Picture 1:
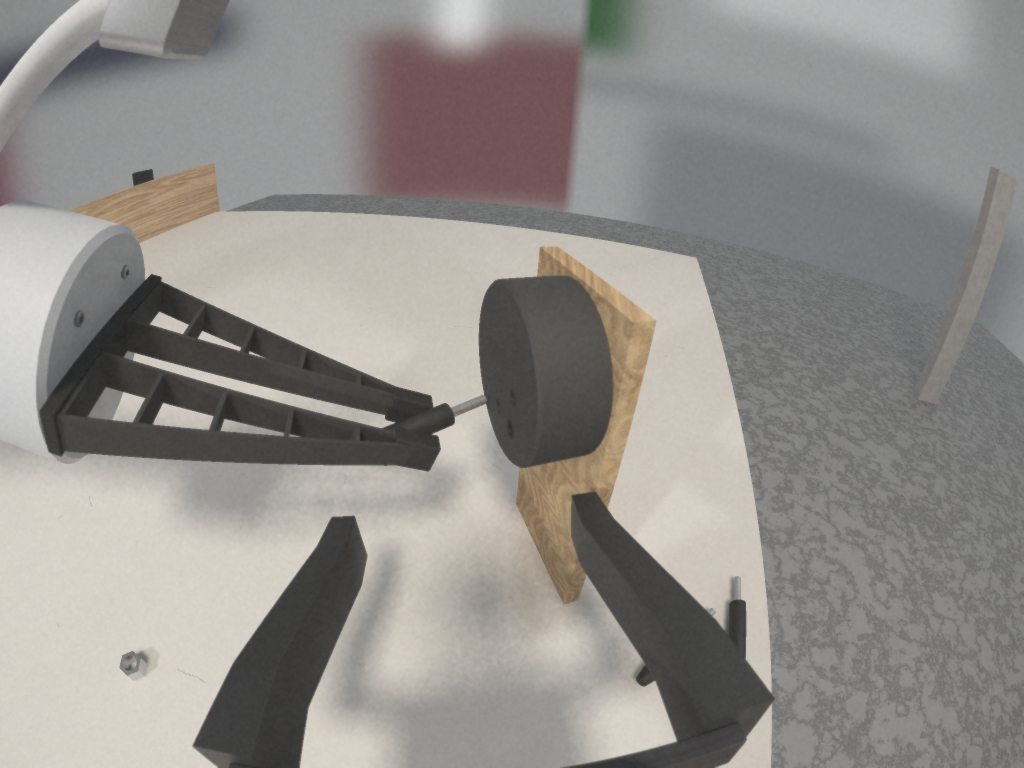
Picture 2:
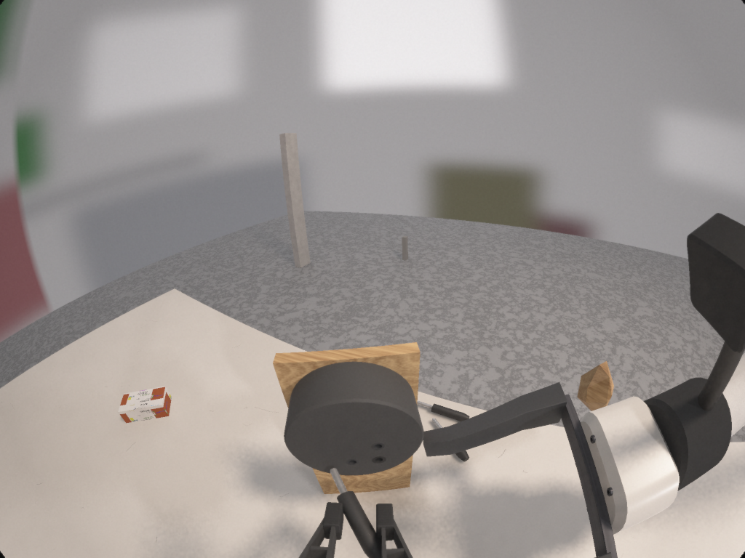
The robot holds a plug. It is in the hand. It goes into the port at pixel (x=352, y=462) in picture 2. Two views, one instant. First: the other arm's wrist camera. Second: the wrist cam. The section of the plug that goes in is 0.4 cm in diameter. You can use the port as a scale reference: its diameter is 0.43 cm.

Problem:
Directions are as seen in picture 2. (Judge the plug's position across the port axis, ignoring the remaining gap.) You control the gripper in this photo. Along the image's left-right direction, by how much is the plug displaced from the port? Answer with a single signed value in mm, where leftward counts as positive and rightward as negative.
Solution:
+11 mm
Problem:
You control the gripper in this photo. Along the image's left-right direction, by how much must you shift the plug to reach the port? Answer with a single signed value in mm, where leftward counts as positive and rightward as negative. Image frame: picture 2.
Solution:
-11 mm
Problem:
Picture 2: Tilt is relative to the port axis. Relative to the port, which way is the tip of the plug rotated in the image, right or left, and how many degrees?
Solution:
Left, 20.6 degrees
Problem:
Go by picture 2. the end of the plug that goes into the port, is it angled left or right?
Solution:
left
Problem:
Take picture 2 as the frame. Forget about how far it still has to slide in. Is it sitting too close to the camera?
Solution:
No
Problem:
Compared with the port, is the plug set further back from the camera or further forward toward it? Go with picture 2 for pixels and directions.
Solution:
Further back
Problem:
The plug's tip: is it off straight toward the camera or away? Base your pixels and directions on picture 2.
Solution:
Away, by 2.4°.
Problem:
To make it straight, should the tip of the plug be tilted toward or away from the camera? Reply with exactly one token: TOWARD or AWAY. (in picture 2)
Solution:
TOWARD
